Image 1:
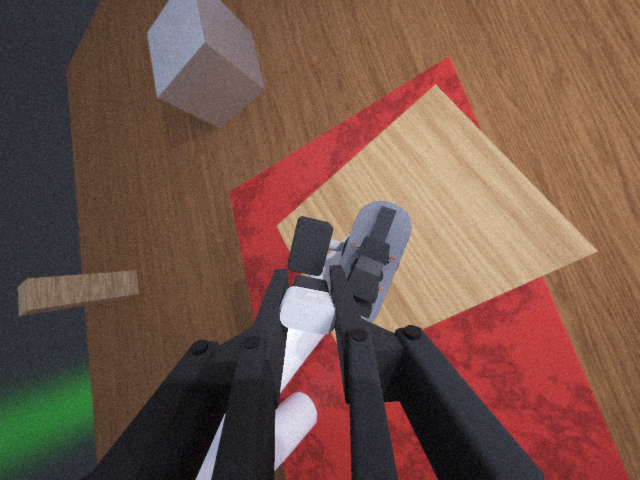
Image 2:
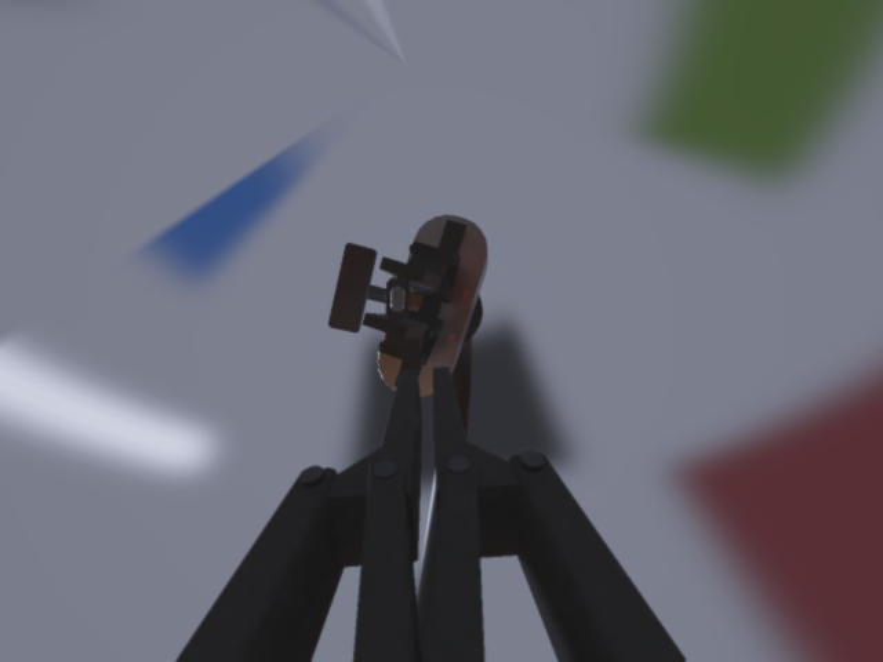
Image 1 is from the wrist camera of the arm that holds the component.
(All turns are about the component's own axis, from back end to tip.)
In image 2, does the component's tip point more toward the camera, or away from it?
toward
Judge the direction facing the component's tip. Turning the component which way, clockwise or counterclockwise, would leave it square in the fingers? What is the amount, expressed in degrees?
clockwise, 15.4°
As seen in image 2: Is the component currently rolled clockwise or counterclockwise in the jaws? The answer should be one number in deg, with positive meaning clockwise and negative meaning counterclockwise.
-15.4
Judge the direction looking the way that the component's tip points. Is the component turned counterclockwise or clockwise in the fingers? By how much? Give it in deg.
clockwise, 15.4°
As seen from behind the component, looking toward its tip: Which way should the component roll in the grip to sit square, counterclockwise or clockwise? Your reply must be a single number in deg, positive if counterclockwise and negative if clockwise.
15.4
